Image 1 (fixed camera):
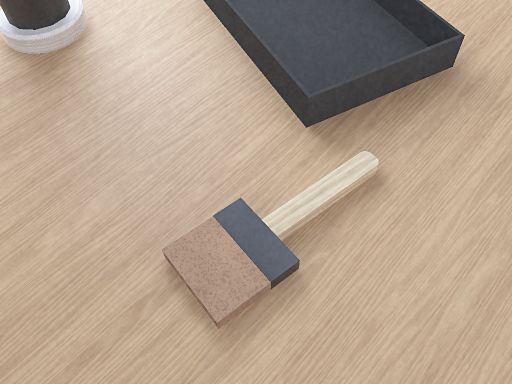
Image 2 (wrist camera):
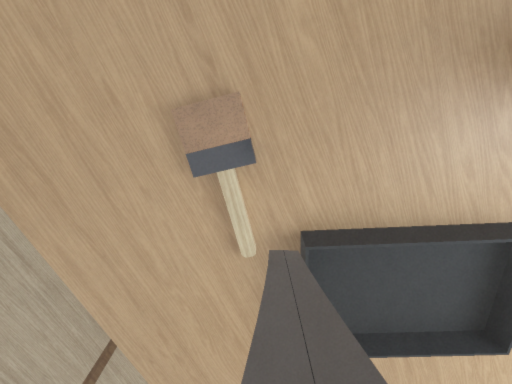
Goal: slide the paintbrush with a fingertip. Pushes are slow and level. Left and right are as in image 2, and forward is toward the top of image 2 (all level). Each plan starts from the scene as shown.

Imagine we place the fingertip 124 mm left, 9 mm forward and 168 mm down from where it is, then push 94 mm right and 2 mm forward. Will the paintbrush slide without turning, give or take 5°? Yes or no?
No

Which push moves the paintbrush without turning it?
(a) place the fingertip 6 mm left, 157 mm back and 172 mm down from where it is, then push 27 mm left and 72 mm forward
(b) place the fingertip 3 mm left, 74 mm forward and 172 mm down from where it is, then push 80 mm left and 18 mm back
(a)

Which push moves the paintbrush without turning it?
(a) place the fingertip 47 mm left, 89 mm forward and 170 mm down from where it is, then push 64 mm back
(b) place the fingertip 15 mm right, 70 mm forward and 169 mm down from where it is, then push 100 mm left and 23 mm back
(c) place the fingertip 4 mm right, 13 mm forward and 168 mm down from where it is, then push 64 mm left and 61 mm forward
(a)
